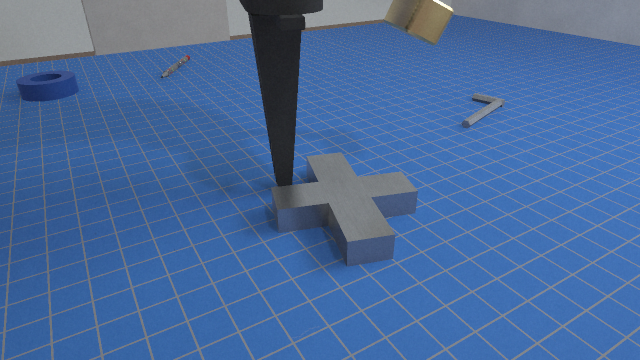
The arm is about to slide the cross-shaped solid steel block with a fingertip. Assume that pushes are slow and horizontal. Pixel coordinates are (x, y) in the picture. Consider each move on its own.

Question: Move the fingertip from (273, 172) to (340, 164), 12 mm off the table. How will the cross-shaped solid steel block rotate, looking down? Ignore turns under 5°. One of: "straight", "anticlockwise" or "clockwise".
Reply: clockwise

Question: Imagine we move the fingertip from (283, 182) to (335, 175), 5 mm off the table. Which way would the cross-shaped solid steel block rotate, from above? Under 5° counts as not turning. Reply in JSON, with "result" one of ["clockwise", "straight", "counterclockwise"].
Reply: {"result": "clockwise"}

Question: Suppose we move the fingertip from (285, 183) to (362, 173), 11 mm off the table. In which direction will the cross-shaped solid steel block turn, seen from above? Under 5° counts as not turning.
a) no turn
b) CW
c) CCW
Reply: b

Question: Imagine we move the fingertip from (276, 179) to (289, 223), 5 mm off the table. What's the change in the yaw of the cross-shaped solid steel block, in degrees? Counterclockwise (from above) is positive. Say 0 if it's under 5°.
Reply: 32

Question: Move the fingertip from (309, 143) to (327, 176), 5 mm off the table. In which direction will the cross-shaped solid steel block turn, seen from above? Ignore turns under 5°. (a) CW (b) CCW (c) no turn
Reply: c

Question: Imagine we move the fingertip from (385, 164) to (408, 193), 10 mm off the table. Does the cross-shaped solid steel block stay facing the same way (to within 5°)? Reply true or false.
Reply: false

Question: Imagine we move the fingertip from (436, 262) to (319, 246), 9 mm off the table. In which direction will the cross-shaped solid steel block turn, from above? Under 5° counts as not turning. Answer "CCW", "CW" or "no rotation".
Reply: CW
